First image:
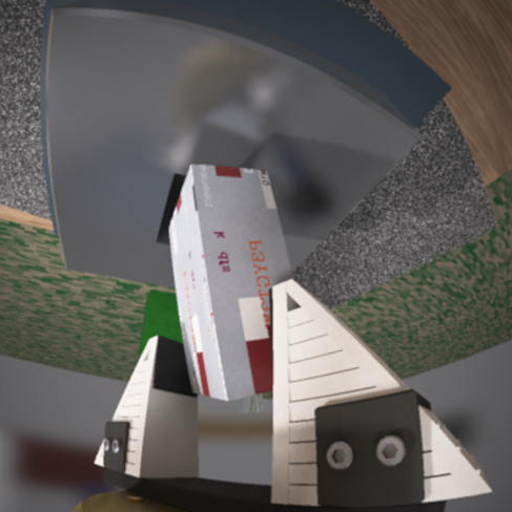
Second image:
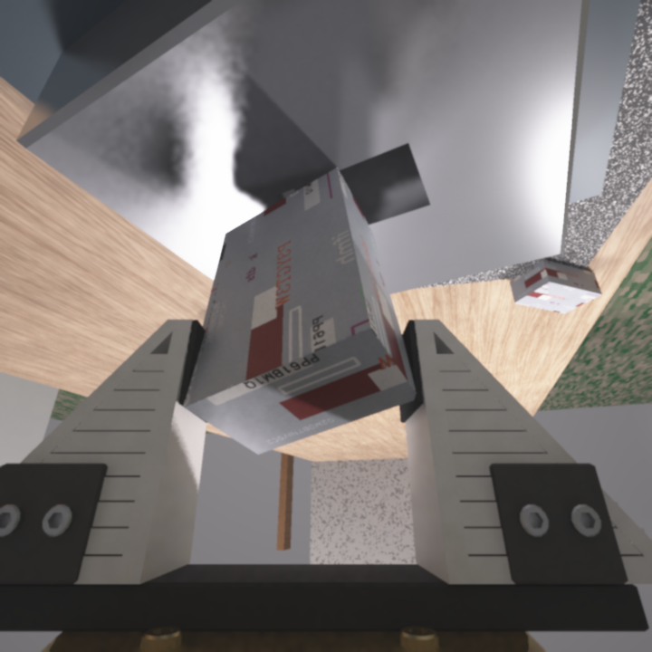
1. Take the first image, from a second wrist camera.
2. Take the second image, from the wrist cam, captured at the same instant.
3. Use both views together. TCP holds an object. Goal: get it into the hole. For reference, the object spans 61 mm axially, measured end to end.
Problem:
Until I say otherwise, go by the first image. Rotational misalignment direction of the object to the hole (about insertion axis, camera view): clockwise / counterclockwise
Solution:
counterclockwise
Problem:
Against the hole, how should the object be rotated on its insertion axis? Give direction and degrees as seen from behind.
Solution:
Clockwise 2°
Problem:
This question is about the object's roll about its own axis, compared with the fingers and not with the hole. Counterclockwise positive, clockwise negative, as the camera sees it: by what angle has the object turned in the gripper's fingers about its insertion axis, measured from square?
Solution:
29°
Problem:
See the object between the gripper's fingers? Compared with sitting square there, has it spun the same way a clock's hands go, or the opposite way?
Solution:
It has spun the opposite way to a clock's hands, by 29°.
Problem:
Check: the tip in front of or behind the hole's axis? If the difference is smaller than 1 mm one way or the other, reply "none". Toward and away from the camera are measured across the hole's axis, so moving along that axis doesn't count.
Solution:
In front
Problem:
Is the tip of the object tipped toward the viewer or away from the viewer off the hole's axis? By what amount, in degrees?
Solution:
Toward, 15 degrees
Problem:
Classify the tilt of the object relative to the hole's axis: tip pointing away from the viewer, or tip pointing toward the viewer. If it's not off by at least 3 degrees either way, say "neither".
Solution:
Toward
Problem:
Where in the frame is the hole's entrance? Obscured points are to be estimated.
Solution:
[193, 218]
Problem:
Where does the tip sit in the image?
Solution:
[211, 201]
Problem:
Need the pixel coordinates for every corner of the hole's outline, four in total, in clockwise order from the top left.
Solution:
[174, 172], [241, 190], [208, 253], [156, 242]
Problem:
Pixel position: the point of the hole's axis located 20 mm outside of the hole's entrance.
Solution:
[188, 258]
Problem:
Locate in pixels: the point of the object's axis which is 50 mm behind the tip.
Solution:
[236, 350]
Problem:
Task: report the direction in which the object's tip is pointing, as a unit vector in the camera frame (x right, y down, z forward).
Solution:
[-0.17, -0.98, 0.14]
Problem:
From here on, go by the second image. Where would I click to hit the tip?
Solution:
[299, 232]
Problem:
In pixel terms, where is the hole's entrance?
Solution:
[354, 200]
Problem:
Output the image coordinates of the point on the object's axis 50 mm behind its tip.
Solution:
[302, 357]
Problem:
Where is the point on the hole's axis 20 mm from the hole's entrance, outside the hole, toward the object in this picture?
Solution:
[357, 255]
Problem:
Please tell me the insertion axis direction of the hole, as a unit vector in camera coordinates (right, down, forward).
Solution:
[0.00, -0.90, 0.43]
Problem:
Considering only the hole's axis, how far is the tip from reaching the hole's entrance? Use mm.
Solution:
7.3 mm
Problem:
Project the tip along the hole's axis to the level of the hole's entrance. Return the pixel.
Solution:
[300, 213]
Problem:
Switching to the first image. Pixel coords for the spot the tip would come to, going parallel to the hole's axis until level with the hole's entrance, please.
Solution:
[212, 188]
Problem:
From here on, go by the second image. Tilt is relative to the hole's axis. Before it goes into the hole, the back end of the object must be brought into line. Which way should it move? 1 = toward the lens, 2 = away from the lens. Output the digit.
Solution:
2
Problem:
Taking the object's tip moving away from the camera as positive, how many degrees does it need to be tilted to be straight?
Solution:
-20°
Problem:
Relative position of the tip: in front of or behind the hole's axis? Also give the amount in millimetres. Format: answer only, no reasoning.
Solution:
Behind, 5.7 mm
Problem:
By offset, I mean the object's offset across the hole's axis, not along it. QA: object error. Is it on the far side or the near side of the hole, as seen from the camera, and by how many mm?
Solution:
Far side, 5.7 mm
